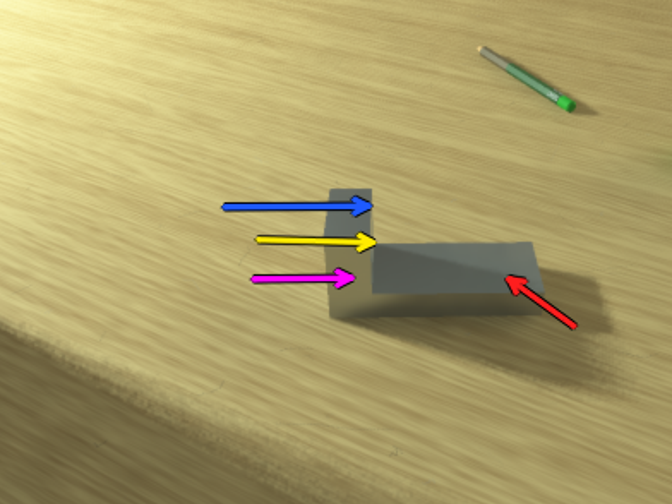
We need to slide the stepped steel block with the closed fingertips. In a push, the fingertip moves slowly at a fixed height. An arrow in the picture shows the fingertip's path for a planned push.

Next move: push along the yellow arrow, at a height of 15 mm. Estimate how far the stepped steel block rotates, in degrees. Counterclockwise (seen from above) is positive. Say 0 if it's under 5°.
-10
